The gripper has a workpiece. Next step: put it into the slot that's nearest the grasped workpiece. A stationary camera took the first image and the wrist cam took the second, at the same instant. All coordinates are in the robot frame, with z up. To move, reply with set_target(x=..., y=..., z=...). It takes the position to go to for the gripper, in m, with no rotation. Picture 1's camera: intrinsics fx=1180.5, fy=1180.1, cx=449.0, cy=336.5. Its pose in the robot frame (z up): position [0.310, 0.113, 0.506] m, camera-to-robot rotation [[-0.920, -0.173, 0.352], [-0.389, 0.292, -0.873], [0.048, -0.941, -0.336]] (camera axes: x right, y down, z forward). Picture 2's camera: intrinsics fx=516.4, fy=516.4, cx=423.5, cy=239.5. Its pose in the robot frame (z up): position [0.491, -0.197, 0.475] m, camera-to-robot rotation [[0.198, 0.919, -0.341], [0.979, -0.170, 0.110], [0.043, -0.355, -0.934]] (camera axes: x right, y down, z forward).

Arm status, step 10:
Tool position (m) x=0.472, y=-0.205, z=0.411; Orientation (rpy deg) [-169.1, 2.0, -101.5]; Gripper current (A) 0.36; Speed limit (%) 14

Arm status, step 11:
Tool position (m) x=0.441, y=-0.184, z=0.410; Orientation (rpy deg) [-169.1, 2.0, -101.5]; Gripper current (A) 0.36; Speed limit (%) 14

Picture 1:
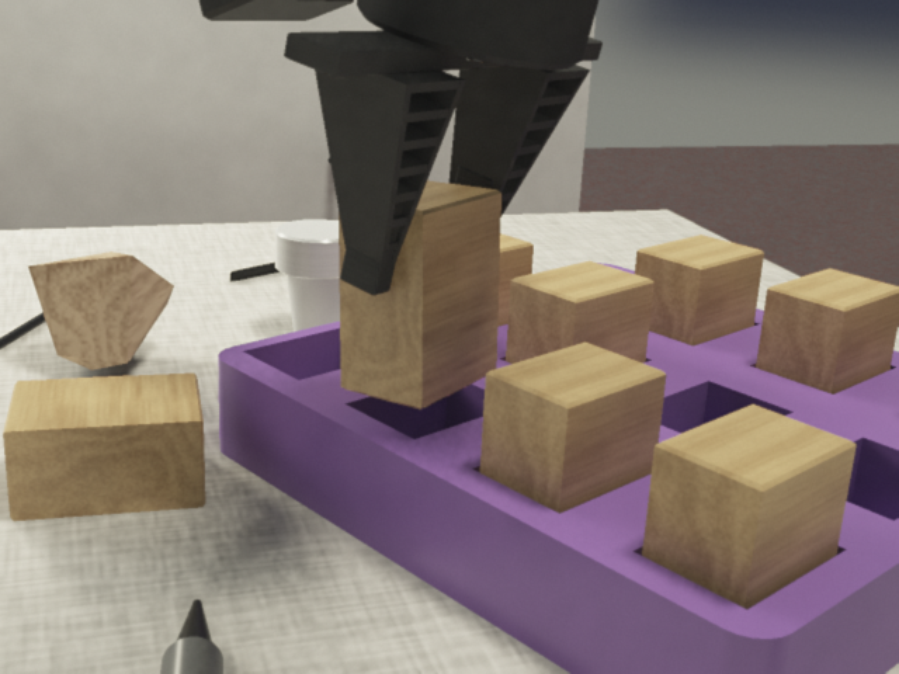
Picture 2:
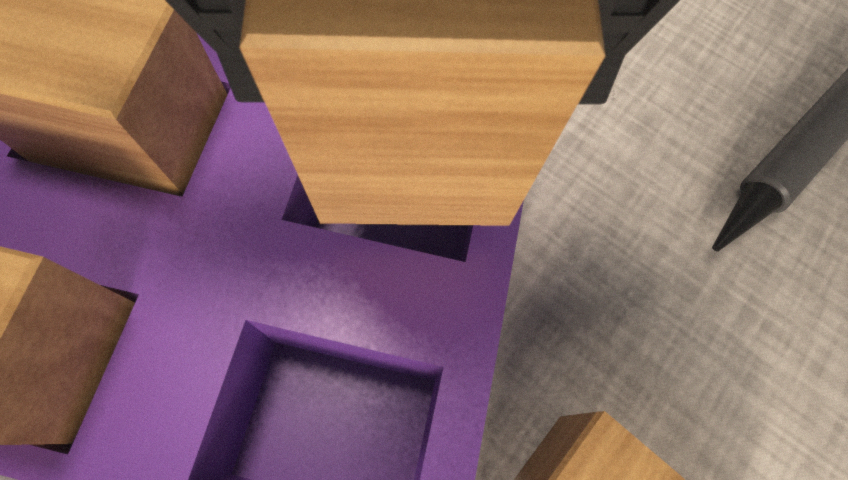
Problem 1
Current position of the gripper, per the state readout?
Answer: x=0.441, y=-0.184, z=0.410
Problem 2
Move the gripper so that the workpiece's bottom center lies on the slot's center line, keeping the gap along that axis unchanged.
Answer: set_target(x=0.439, y=-0.189, z=0.410)
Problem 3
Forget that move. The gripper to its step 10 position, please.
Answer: set_target(x=0.472, y=-0.205, z=0.411)
